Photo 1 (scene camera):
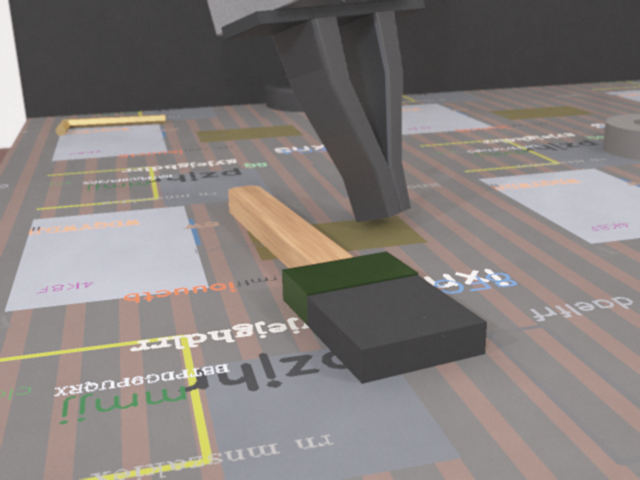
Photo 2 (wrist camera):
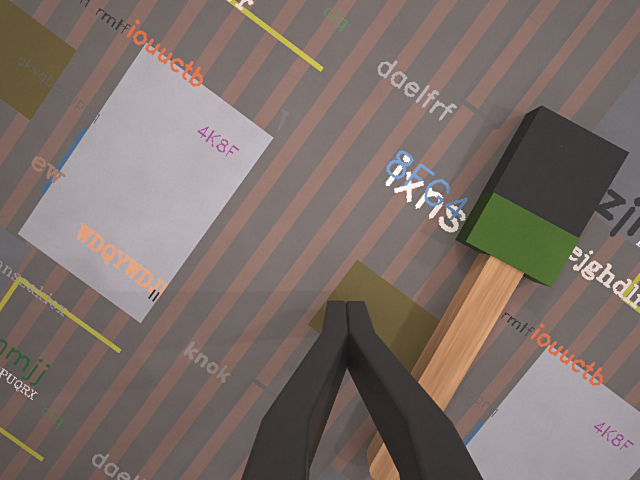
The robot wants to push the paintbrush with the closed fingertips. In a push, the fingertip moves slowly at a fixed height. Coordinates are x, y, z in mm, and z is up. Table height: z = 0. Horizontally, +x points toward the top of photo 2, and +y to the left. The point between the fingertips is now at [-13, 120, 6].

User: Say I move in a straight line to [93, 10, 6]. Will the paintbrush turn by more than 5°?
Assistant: Yes.

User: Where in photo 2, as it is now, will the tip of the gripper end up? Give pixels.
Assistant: [578, 102]

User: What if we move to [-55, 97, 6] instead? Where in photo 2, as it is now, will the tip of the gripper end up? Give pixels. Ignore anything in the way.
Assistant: [390, 402]

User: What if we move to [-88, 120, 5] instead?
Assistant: [344, 461]

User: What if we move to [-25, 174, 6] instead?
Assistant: [239, 341]

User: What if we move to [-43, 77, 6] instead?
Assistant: [430, 379]

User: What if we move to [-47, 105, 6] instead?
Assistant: [376, 386]
